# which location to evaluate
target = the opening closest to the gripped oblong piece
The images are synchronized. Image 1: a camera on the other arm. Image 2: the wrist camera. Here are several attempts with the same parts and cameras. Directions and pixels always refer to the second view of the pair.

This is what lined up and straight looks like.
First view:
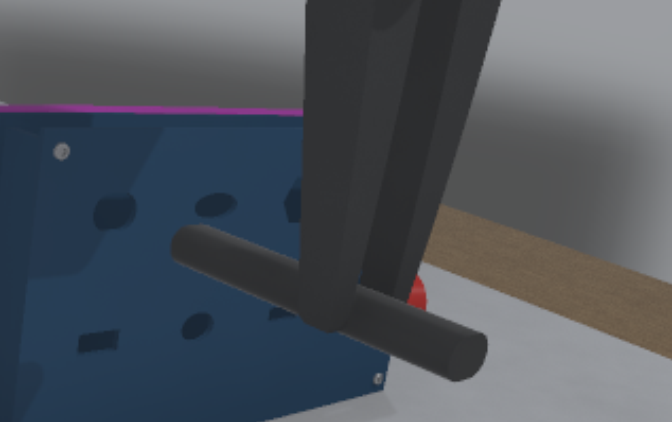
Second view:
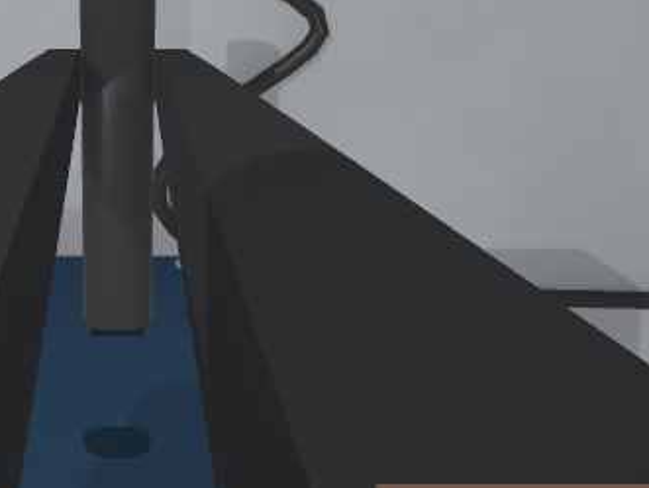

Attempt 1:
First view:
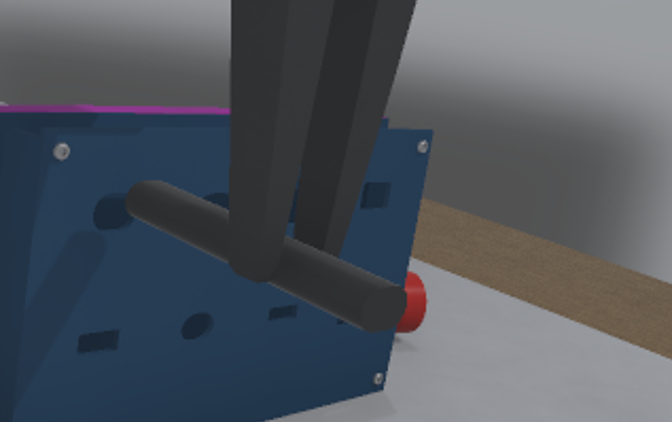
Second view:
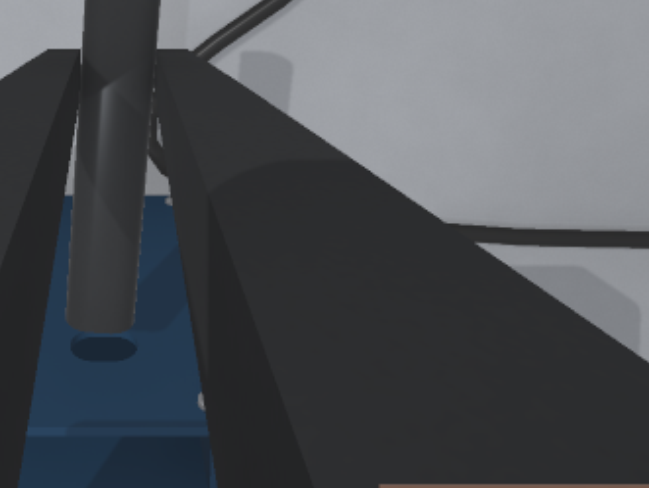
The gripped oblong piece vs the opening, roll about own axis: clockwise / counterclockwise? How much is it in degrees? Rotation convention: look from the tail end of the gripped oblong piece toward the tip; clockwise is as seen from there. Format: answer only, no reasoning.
0°

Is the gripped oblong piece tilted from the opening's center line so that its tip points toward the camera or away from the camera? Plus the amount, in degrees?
toward, 1°

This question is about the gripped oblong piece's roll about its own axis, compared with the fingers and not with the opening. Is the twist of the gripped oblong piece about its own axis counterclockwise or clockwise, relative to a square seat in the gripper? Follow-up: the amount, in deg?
0°

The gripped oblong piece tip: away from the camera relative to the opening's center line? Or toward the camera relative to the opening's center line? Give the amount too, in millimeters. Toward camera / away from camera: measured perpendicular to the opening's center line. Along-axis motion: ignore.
toward, 6 mm

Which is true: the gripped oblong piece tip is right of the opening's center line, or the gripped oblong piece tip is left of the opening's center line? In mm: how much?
left, 1 mm

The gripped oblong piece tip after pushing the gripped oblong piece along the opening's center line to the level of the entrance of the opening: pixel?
x=100, y=365

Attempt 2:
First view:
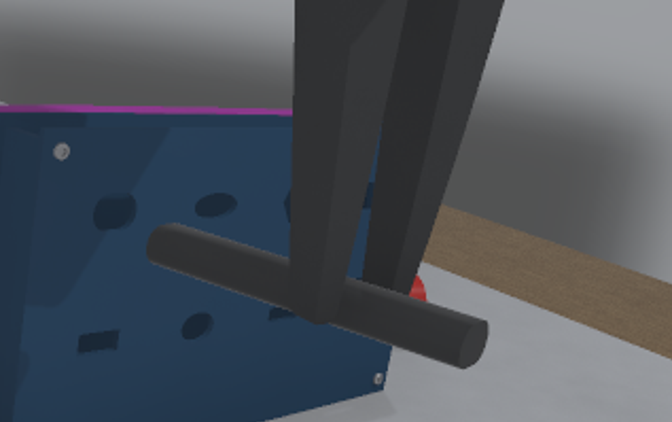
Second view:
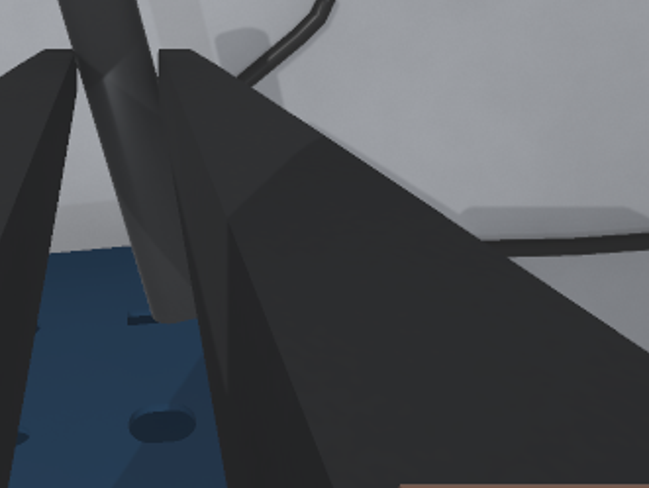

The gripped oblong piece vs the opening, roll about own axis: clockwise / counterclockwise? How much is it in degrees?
0°

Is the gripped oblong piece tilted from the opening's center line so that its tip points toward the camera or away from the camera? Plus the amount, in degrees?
away, 1°

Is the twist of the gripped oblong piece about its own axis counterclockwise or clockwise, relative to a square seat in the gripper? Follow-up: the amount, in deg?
0°

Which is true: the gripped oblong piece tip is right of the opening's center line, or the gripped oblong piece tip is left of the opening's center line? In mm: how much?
right, 7 mm

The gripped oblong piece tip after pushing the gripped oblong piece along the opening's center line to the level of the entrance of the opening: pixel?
x=194, y=419
